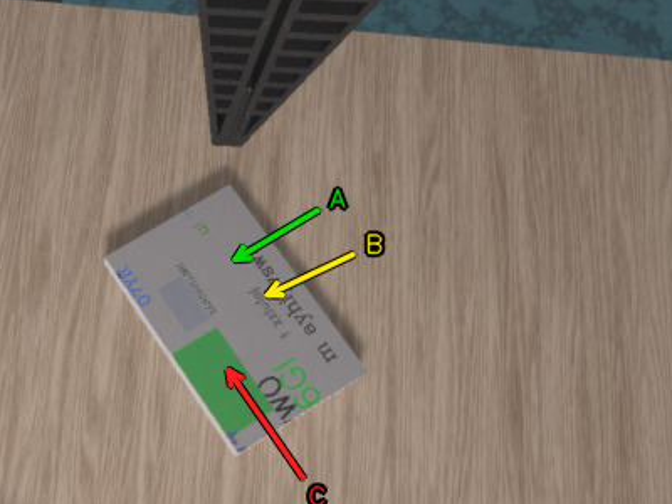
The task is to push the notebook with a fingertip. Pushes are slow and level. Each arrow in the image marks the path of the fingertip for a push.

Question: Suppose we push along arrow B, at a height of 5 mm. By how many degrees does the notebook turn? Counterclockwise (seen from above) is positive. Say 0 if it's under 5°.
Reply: 0
